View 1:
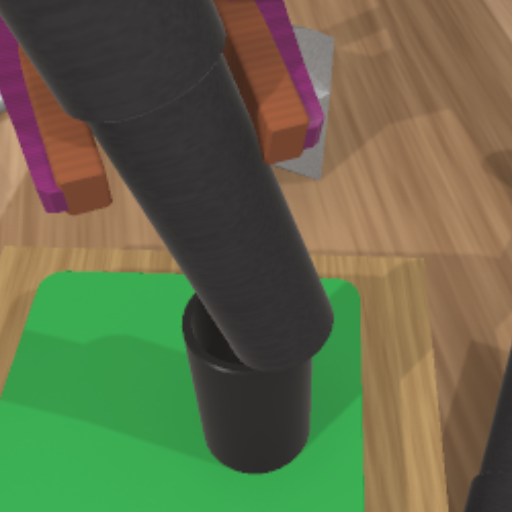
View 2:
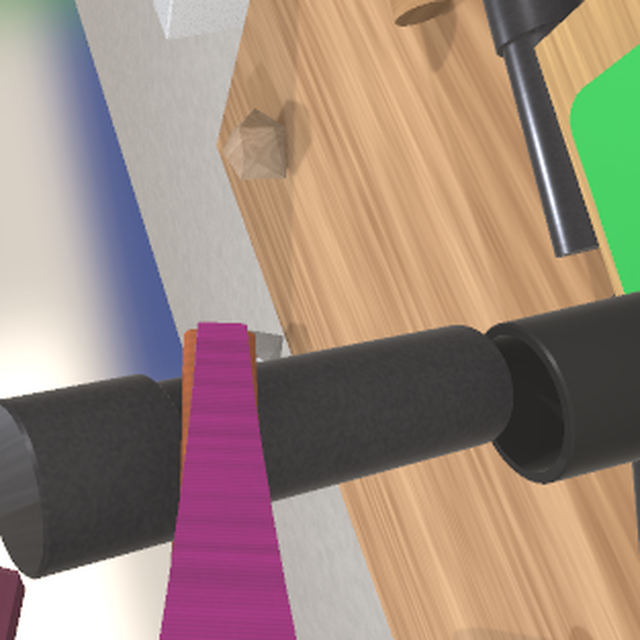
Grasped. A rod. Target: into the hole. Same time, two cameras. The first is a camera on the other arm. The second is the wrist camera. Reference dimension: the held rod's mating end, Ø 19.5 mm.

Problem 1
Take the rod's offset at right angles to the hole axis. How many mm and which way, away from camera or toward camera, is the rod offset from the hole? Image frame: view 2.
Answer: 7 mm away from the camera.
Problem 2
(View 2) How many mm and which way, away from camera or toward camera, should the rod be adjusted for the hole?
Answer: 7 mm toward the camera.
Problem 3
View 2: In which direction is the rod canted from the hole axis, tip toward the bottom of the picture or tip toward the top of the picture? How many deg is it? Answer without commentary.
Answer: 0 deg
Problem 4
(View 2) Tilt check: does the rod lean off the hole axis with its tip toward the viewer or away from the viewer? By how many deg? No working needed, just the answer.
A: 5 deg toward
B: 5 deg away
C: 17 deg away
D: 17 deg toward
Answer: C
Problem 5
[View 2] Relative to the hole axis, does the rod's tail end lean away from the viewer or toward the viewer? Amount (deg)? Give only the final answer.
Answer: Toward, 17 deg
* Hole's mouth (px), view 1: (247, 318)
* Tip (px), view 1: (282, 326)
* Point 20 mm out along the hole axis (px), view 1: (241, 246)
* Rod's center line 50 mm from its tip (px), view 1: (162, 103)
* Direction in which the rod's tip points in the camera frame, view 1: [0.27, 0.61, 0.75]
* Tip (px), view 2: (462, 385)
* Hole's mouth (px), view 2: (518, 403)
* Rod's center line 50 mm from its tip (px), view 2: (191, 448)
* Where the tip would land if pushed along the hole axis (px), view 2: (486, 379)
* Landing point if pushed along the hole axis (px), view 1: (282, 339)
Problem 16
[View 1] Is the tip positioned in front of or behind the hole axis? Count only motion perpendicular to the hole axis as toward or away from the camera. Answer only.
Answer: In front
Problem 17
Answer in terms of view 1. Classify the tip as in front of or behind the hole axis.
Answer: In front
